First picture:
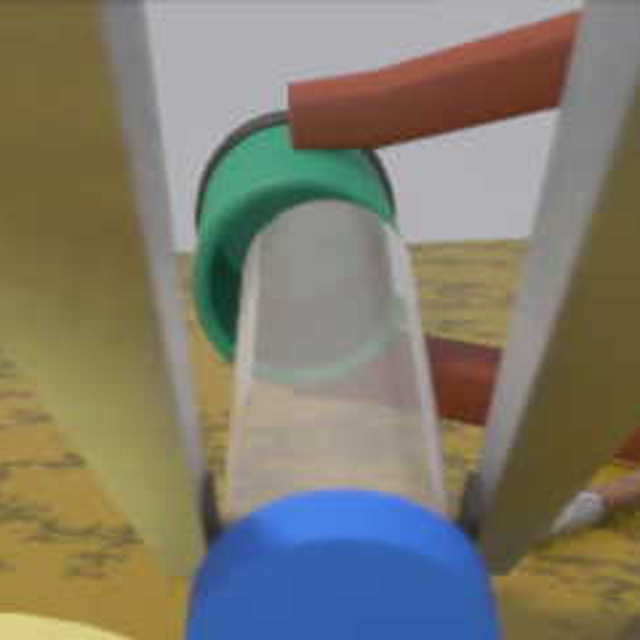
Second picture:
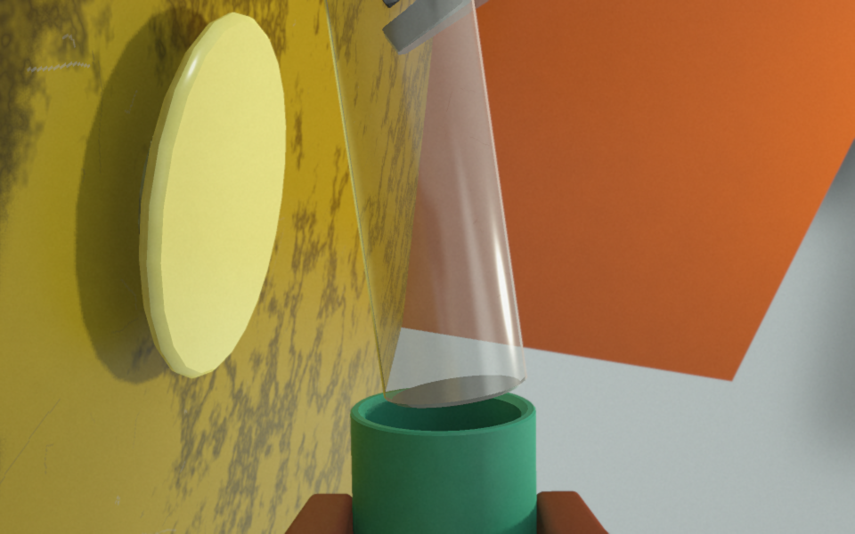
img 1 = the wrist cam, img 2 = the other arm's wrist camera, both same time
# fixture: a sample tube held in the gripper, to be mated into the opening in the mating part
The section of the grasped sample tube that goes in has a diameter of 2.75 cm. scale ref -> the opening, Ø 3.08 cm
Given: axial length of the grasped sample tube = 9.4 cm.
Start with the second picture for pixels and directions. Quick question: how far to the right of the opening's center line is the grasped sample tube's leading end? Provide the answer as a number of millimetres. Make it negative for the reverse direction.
2.6
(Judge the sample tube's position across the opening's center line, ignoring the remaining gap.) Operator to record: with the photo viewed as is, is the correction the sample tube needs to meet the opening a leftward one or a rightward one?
Leftward
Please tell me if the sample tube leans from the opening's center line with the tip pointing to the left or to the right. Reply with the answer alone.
Right
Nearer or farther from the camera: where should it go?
farther
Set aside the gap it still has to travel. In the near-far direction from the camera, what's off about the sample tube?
It's too near the camera.
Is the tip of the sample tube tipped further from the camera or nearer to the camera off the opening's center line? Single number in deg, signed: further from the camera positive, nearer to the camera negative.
-1
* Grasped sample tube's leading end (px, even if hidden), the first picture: (327, 279)
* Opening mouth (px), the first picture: (301, 286)
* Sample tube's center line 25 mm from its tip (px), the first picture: (330, 352)
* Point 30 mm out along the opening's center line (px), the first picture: (306, 350)
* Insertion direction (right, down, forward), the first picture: [-0.02, -0.46, 0.89]
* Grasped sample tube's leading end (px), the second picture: (455, 390)
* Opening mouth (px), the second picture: (442, 406)
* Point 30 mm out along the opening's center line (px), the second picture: (440, 254)
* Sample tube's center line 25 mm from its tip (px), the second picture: (437, 260)
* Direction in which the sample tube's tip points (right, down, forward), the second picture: [0.14, 0.99, 0.05]
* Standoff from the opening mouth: 4.2 mm
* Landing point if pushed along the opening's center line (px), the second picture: (456, 411)
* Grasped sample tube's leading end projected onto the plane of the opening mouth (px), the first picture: (326, 271)
